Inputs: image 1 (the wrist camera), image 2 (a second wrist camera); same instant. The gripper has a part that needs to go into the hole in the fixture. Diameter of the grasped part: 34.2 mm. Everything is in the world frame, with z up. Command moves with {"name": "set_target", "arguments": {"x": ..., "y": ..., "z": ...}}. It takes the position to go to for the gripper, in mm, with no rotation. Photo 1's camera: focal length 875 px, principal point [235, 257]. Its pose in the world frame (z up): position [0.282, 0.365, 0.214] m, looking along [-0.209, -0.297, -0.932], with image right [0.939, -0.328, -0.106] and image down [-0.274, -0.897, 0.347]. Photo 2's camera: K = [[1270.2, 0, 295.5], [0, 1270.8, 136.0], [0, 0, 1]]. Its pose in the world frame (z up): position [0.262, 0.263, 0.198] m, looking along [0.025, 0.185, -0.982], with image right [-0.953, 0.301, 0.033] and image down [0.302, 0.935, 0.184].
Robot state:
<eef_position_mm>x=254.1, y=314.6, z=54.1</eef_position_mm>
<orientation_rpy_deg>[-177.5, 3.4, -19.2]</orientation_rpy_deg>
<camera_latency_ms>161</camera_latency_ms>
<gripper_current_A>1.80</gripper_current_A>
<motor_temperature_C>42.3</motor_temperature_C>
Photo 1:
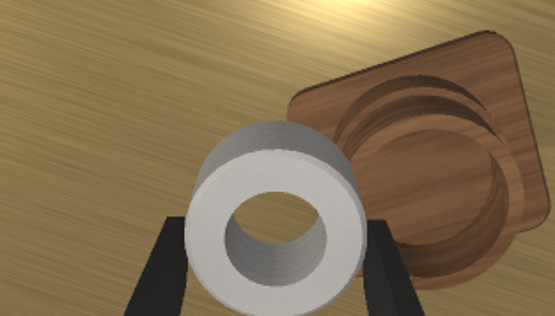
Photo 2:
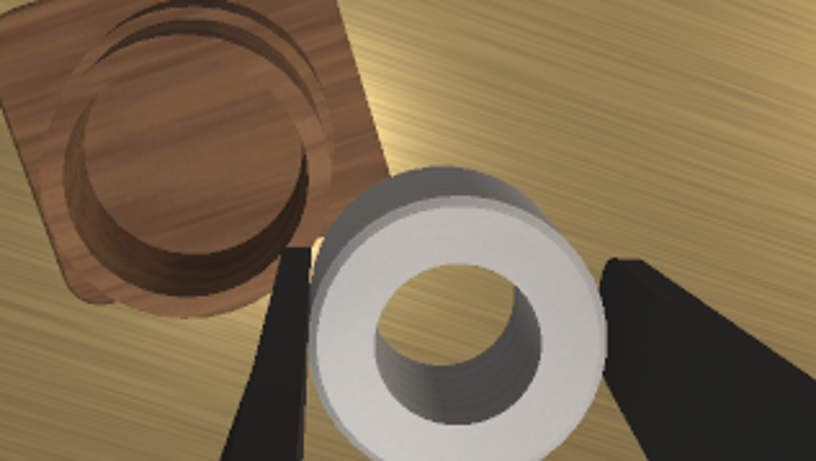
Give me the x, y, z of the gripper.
x=254.1, y=314.6, z=54.1

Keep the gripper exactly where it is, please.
{"name": "set_target", "arguments": {"x": 254.1, "y": 314.6, "z": 54.1}}
